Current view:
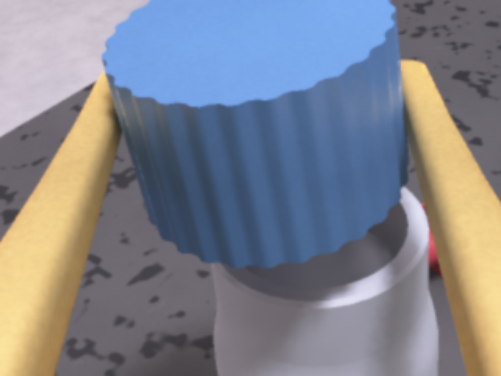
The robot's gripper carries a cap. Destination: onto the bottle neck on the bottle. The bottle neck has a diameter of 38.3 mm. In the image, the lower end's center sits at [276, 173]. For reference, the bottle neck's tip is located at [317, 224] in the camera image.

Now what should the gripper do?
Swing the cap's tail end 4° to the right, pivoting on its lower end. Move the cap 6.0 mm to the right and 2.9 mm further from the camera. Then push it straight on.
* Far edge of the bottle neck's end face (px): [310, 163]
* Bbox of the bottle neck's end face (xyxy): [212, 162, 423, 301]
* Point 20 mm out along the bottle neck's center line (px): [309, 127]
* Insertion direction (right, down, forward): [0.07, 0.87, 0.49]
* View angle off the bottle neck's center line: 50°
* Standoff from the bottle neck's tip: 13.6 mm
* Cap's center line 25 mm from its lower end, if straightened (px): [262, 36]
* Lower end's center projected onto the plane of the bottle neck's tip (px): [283, 238]
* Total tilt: 4°
